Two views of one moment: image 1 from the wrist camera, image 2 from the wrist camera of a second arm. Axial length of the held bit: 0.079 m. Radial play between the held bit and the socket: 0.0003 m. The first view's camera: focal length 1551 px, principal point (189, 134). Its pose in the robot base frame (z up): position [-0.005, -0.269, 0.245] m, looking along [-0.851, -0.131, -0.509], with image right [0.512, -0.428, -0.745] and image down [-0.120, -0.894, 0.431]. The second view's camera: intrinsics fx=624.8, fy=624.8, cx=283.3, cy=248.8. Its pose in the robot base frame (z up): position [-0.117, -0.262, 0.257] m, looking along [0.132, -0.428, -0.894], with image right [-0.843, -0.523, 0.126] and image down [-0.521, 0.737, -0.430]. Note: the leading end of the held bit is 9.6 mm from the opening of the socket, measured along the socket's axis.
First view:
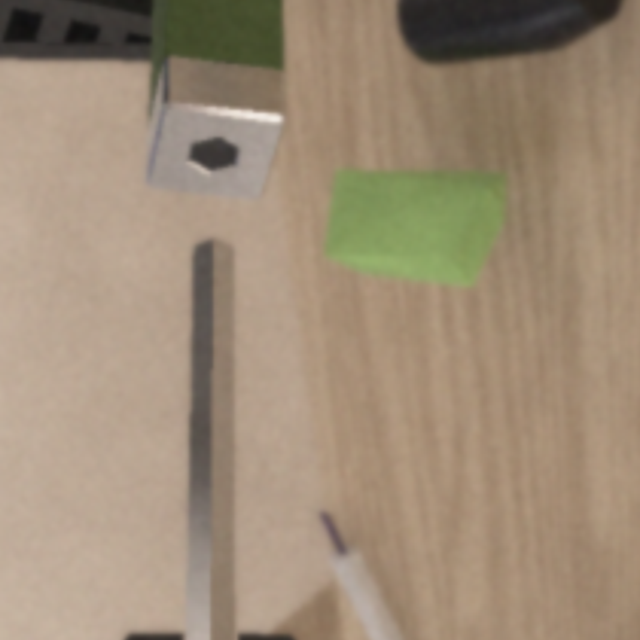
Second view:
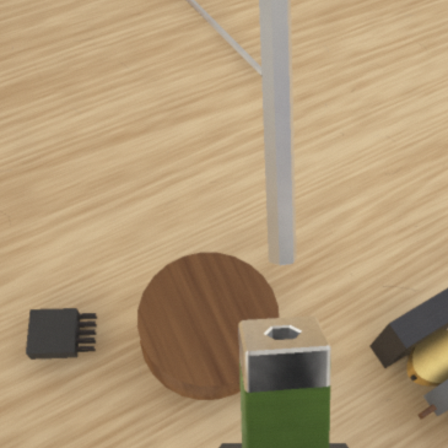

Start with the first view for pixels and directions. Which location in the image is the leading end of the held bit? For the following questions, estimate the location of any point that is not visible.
(213, 250)
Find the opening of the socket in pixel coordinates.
(214, 156)
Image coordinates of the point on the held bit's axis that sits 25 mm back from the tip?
(211, 544)
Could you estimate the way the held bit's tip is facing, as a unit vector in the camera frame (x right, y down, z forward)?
[0.02, -0.73, 0.68]
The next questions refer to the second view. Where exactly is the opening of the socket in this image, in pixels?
(282, 332)
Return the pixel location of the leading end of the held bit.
(282, 261)
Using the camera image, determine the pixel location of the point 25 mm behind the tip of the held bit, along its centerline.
(276, 51)
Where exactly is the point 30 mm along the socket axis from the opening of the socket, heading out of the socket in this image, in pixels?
(281, 93)
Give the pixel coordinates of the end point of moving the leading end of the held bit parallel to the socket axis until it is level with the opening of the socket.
(283, 332)
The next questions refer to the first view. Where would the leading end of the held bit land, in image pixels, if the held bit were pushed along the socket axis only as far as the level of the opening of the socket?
(214, 156)
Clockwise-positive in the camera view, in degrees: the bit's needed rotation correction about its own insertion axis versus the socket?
10°
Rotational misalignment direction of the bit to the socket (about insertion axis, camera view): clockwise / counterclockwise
counterclockwise
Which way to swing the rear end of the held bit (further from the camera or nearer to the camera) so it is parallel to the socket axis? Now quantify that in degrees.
Further, 1°
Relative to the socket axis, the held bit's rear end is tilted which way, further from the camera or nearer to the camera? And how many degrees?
Nearer, 1°
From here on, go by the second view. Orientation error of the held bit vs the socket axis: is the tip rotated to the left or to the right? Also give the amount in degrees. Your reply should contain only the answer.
Right, 1°
